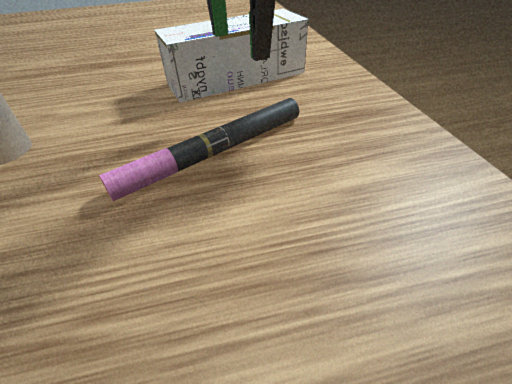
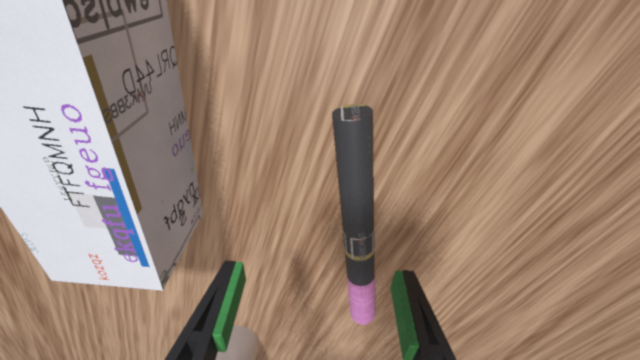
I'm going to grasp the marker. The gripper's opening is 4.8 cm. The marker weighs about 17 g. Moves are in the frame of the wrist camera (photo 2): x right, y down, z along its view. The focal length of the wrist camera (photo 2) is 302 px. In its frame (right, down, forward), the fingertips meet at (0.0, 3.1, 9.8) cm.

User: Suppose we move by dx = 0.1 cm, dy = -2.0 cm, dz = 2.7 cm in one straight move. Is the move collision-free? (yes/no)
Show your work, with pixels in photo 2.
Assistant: Path of the gripper's tip: (318, 274) to (321, 207)
Height above the table: 5.7 cm to 2.4 cm
Nothing is in the way.
Answer: yes

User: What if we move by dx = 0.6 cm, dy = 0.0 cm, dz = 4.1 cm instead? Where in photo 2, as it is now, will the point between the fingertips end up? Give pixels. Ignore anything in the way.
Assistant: (331, 246)

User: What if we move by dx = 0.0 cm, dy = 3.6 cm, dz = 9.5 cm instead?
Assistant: (319, 283)
